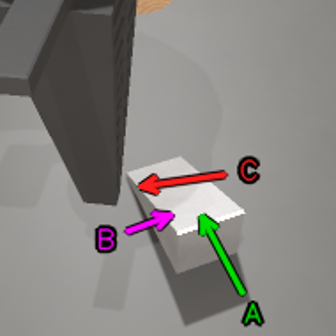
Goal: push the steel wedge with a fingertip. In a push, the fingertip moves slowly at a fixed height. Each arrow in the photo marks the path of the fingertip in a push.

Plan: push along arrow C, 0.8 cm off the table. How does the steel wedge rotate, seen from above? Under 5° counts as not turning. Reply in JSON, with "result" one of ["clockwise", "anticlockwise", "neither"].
{"result": "anticlockwise"}
